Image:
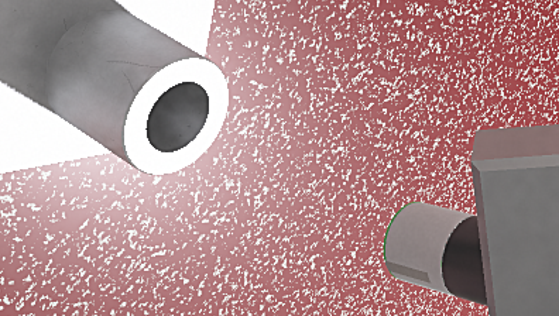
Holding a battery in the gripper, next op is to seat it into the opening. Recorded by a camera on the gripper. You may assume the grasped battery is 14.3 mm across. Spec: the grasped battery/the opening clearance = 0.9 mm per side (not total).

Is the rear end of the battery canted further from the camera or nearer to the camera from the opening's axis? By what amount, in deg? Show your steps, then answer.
If it were straight, the battery would be seen about 62° from end-on
It's seen about 49° from end-on
Its rear end leans 62 - 49 = 13° nearer to the camera, so its tip points further from the camera
Final answer: Nearer, 13°
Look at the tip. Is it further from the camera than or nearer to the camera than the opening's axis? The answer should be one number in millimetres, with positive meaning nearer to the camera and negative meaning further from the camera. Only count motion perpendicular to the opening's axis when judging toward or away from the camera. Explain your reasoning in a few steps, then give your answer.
Tip at [410, 240], opening at [178, 117]
Gap along the axis ≈ 63.6 mm
Pushed straight in, it lands at [169, 91]
Its miss has a component of 22.4 px nearer to the camera
Scale that way ≈ 3.5 px/mm
Offset = 22.4 / 3.5 = 6.4 mm
Final answer: 6.4
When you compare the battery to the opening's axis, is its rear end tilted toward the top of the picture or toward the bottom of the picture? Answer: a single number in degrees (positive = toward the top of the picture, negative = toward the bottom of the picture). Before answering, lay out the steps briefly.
Tip at [410, 240]
10 mm back along its center line: [453, 252]
If it were straight, that would be at [453, 267]
The difference has a component of 12.5 px toward the top of the picture
At about 5.82 px/mm, that's 12.5 / 5.82 = 2.1 mm
Its rear end leans asin(2.1 / 10) = 12° that way, so its tip points toward the bottom of the picture
Final answer: 12
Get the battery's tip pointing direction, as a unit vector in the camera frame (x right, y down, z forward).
[-0.81, -0.19, 0.56]
